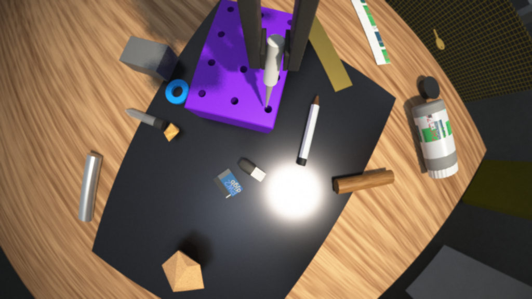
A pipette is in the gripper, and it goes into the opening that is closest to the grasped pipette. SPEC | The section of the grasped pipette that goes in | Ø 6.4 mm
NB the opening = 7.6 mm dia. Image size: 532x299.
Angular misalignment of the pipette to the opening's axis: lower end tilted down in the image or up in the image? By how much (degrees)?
down, 14.9 degrees

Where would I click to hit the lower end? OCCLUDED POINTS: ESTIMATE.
[266, 106]

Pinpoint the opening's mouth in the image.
[268, 109]

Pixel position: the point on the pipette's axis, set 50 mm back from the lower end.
[270, 76]

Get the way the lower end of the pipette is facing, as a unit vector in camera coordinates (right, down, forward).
[-0.06, 0.25, 0.97]

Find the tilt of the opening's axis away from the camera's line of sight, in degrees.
10.6 degrees

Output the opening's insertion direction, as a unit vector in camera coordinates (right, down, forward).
[-0.06, 0.00, 1.00]

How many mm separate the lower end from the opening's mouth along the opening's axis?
Hard to tell from nearly end-on: roughly 7 to 30 mm. A side view would settle it.

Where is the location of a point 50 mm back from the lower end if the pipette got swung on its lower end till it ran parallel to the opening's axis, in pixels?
[270, 93]

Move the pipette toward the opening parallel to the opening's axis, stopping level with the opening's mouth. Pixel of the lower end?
[265, 108]
